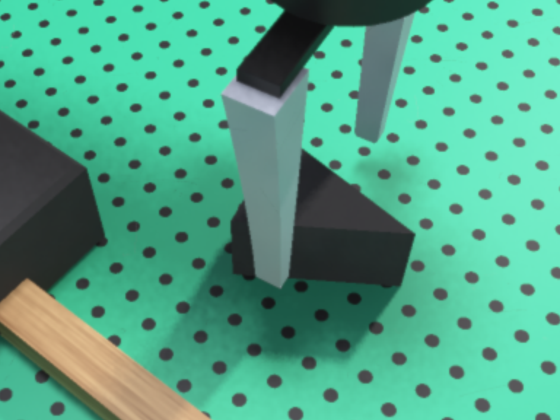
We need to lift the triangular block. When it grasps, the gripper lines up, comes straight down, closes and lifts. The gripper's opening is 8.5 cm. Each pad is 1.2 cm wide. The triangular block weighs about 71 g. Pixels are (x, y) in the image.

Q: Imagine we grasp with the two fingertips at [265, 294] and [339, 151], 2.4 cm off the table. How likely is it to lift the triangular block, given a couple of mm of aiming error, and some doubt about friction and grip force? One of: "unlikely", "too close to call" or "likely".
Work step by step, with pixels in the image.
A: Way in: clear.
The fingers overlap it by 1.8 cm from their tips.
Width at the pads: 4.0 cm
Once gripped, the pads press on it about 20° from head-on.
Weight: about 71 g
Center of mass: [306, 223], 0.1 cm horizontally from the middle of where it's gripped
The pads can hold that.
Answer: likely
